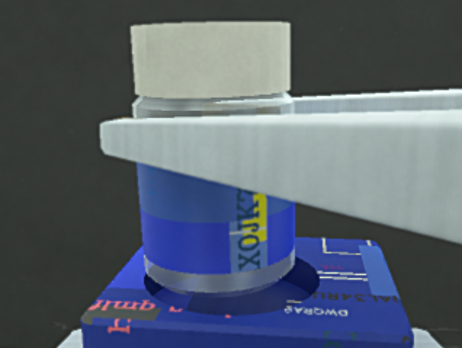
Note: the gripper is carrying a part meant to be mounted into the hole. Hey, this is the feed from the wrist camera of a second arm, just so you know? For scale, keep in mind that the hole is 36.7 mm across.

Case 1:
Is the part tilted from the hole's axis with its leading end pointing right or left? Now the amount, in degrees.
2 deg right
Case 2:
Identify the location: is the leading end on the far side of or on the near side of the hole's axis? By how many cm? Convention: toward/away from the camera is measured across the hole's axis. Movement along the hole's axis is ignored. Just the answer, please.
0.08 cm to the near side
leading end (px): [220, 268]
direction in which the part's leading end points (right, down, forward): [0.02, 0.97, 0.25]
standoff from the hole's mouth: 0.18 cm
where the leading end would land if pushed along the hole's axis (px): [220, 276]
